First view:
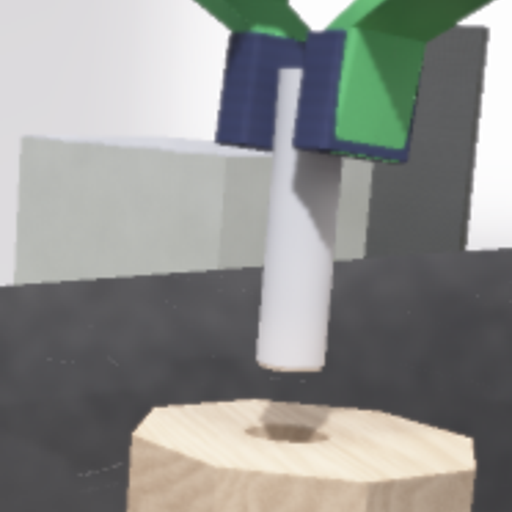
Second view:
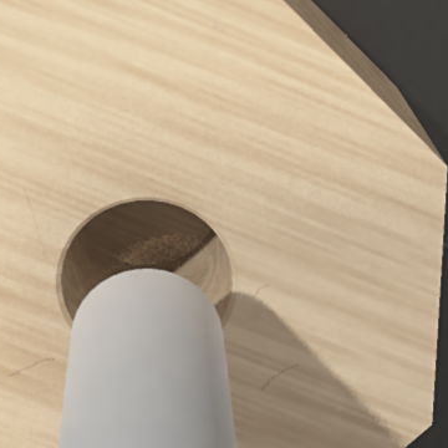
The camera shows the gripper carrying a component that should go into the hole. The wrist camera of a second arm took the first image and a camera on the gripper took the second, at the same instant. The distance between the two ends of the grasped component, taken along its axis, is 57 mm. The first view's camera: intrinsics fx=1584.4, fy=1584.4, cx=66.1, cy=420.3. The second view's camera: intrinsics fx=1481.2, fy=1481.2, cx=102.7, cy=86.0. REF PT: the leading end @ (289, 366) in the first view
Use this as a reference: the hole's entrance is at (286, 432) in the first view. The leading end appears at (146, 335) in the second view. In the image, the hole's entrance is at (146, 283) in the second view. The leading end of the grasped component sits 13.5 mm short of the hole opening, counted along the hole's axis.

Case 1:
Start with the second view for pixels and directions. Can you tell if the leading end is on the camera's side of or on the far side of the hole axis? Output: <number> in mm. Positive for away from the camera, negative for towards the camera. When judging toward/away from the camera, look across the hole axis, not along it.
-1
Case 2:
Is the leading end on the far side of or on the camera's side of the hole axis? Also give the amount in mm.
camera's side, 1 mm
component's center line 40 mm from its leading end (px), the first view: (307, 162)
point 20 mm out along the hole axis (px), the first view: (295, 333)
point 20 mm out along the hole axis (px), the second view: (146, 374)
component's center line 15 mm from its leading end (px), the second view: (147, 414)
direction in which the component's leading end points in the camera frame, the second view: [0.03, -0.26, 0.97]
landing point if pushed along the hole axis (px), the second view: (146, 277)
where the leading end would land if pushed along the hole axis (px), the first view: (284, 432)
